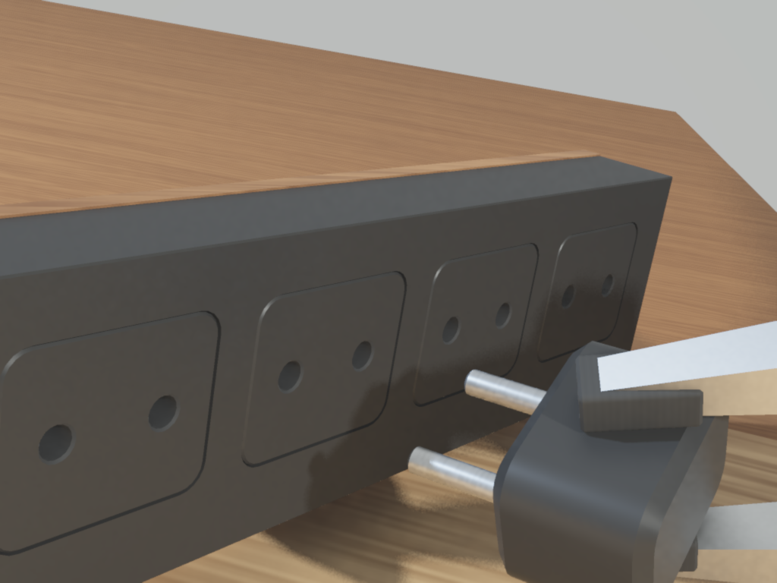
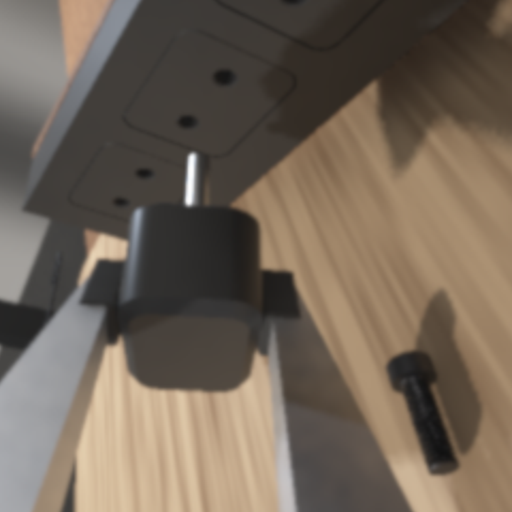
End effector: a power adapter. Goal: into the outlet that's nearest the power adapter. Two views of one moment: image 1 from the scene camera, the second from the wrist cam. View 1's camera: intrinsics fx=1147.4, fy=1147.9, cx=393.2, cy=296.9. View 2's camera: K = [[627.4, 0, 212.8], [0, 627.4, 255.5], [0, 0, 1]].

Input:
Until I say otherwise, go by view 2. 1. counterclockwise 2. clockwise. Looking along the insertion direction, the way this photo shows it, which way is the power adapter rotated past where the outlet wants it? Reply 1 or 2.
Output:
1
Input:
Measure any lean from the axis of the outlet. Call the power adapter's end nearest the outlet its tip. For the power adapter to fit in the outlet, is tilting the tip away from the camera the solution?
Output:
No
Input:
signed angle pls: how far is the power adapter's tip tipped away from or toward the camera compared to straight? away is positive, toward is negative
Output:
+8°
